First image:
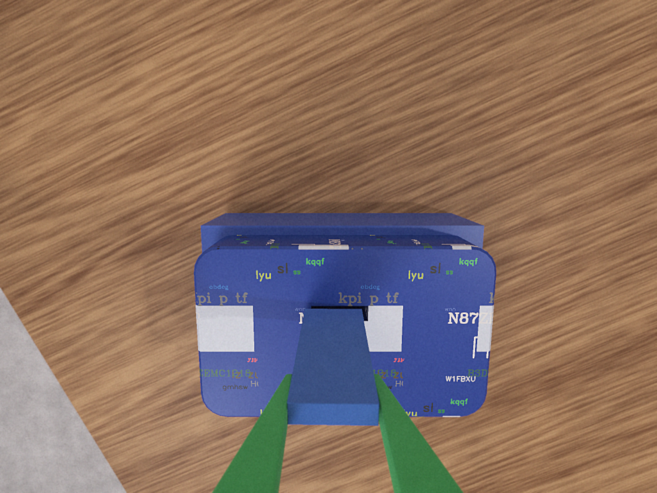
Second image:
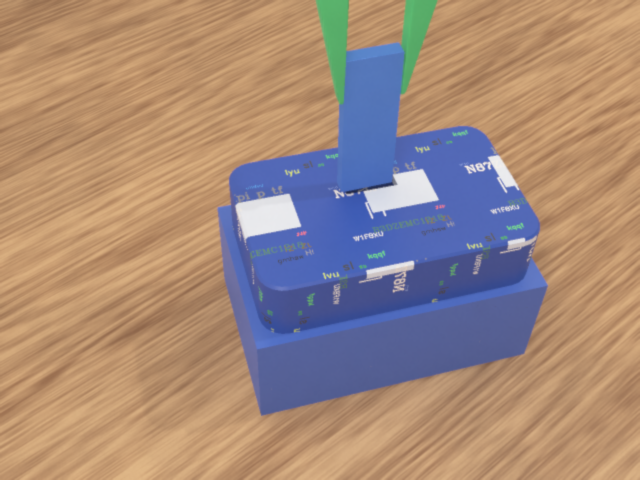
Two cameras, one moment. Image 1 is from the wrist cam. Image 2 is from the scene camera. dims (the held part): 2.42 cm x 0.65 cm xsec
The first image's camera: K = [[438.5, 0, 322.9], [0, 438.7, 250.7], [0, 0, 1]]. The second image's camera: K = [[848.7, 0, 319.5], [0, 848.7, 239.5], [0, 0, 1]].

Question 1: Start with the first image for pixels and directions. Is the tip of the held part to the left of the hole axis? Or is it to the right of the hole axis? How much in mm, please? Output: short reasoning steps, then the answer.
Tip at (333,316), hole at (339,313)
Gap along the axis ≈ 2.2 mm
Pushed straight in, it lands at (333,314)
Its miss has a component of 6.7 px to the left
Scale that way ≈ 2.32 px/mm
Offset = 6.7 / 2.32 = 2.9 mm
=> 2.9 mm left
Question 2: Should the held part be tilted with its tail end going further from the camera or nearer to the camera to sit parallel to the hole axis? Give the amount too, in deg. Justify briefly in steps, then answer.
Tip at (333,316)
50 mm back along its center line: (333,372)
If it were straight, that would be at (336,370)
The difference has a component of 2.3 px further from the camera
At about 2.96 px/mm, that's 2.3 / 2.96 = 0.8 mm
Its tail end leans asin(0.8 / 50) = 1° that way, so its tip points nearer to the camera
=> 1° nearer
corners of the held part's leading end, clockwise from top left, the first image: (304,308), (361,309), (361,323), (304,323)
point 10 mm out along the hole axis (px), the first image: (340,321)
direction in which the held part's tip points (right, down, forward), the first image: [0.02, -0.21, 0.98]
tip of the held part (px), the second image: (364,182)
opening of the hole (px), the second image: (369,184)
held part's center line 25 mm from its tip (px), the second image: (367,141)
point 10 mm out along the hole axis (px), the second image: (371,168)
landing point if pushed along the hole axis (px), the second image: (364,186)
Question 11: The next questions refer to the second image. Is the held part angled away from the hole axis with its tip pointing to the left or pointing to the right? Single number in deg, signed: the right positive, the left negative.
1
